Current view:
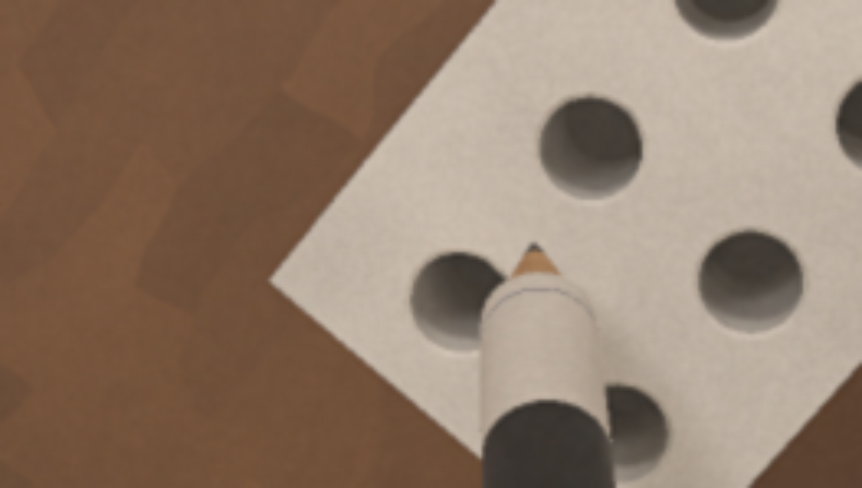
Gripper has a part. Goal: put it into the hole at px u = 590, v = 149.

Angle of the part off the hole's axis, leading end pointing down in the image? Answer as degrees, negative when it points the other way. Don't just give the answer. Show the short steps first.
Leading end at (534, 247)
30 mm back along its center line: (542, 386)
If it were straight, that would be at (498, 308)
The difference has a component of 79.7 px down in the image
At about 10.4 px/mm, that's 79.7 / 10.4 = 7.7 mm
Its rear end leans asin(7.7 / 30) = 15° that way, so its leading end points up in the image
Answer: -15
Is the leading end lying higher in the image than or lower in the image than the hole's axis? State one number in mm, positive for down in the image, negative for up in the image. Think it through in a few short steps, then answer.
Leading end at (534, 247), hole at (590, 149)
Gap along the axis ≈ 14.6 mm
Pushed straight in, it lands at (548, 224)
Its miss has a component of 75.5 px down in the image
Scale that way ≈ 8.58 px/mm
Offset = 75.5 / 8.58 = 8.8 mm
Answer: +8.8
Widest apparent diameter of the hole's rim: 104 px
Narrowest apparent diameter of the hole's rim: 102 px
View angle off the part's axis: 26°
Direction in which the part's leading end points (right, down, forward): [0.00, -0.39, 0.92]
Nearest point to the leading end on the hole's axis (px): (578, 168)
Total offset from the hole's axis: 10.0 mm
